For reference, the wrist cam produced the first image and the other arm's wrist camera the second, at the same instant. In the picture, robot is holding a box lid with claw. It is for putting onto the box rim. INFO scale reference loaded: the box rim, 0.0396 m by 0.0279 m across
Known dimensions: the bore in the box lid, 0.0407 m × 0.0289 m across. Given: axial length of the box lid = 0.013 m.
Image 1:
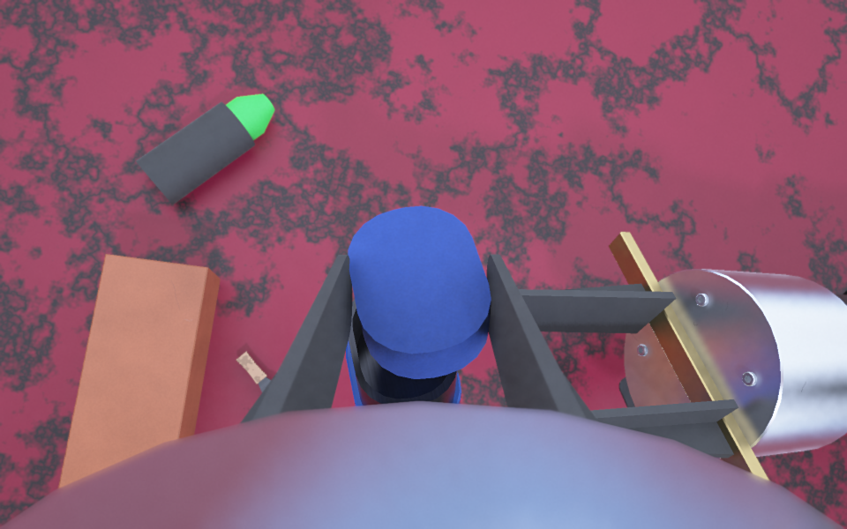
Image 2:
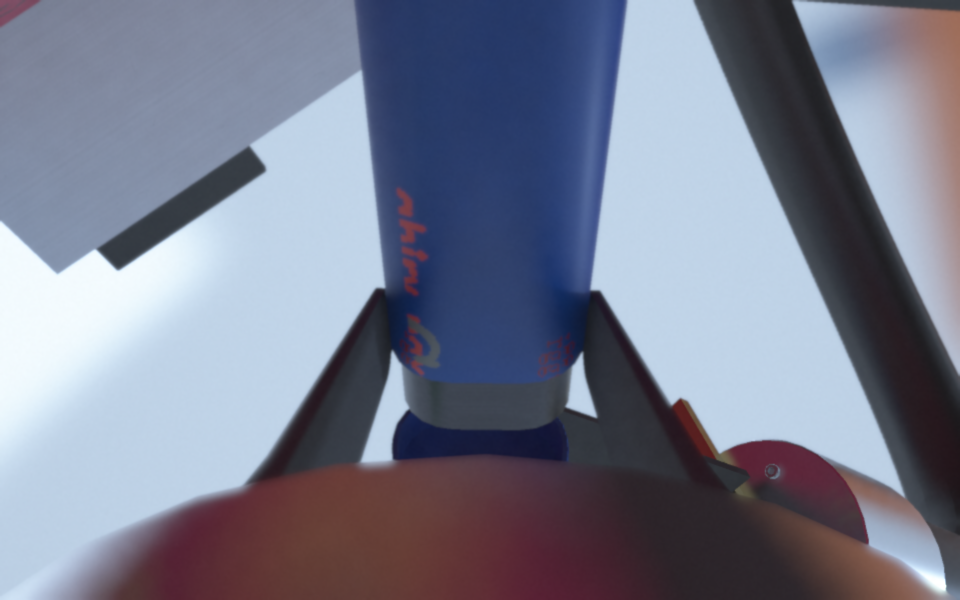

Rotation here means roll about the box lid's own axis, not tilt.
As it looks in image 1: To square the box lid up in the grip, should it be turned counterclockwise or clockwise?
clockwise
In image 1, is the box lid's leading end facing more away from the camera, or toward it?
away
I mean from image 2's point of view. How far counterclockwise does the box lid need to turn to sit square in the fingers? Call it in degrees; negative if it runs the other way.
12
